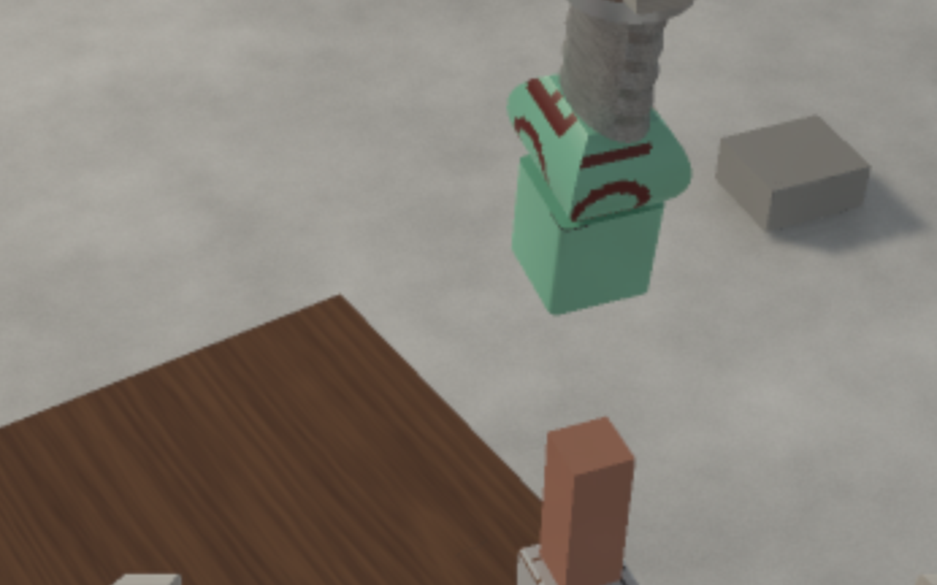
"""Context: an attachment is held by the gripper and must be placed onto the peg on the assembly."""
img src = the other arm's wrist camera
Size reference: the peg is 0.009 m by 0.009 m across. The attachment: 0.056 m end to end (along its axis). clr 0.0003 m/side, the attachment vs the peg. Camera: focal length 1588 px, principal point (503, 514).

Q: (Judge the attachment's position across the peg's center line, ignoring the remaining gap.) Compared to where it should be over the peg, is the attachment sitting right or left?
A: left
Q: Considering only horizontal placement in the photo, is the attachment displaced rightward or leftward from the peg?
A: It's displaced leftward.
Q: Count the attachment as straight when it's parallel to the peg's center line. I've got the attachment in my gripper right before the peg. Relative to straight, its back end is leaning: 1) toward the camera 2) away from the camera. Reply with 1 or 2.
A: 1
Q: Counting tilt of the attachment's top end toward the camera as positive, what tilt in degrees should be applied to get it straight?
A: -5.6°
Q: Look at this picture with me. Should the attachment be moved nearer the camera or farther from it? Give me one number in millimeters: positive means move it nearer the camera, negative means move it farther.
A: -1.9 mm
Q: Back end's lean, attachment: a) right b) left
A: a
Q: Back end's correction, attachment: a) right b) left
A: b
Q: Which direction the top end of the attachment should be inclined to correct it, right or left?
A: It should be inclined to the left.
